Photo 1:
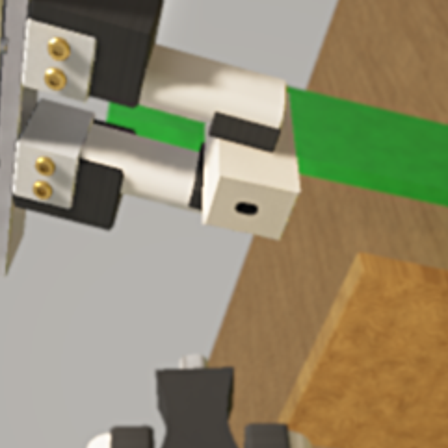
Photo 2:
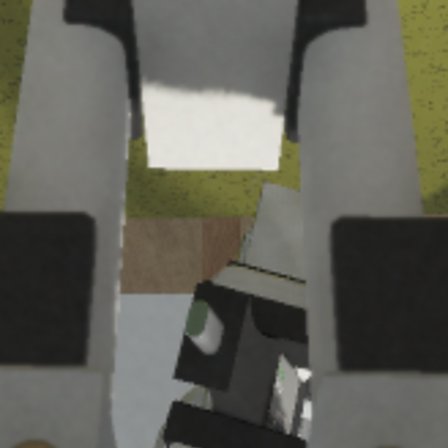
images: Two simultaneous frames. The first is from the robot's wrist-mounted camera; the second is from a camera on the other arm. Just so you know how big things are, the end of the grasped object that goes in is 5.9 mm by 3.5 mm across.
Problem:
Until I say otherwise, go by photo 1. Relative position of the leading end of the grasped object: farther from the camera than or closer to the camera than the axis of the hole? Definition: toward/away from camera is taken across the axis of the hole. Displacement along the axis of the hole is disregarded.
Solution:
closer
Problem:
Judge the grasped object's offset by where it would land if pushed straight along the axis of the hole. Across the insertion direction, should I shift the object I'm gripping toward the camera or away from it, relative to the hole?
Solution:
I should shift it away from the camera.
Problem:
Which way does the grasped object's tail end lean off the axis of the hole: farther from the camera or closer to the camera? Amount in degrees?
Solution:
closer, 14°
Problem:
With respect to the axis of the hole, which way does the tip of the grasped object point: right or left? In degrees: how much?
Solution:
left, 3°
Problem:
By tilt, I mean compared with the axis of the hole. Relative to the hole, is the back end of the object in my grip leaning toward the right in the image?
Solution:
Yes
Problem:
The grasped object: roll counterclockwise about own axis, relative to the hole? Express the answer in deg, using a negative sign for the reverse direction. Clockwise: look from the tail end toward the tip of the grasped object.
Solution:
+15
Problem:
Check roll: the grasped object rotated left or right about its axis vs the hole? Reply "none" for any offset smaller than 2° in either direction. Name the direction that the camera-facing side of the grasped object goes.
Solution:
left
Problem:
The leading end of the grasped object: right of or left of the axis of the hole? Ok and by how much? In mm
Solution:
left, 12.4 mm
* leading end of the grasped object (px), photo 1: [193, 361]
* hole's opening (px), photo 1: [246, 208]
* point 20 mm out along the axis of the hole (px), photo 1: [248, 258]
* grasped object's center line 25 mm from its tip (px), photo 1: [197, 434]
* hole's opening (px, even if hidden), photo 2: [211, 97]
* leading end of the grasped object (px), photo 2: [196, 318]
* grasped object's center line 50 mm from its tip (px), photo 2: [262, 393]
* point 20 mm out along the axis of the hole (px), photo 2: [211, 158]
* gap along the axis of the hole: 55.3 mm
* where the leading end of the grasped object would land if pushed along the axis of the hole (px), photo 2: [193, 189]
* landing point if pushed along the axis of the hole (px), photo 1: [198, 205]
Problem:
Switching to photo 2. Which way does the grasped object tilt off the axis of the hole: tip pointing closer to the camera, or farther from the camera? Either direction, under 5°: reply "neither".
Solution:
neither
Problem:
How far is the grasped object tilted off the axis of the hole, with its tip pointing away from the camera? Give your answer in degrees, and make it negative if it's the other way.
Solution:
+1
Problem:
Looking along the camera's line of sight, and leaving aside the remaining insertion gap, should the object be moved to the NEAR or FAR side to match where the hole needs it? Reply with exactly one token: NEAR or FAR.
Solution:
FAR
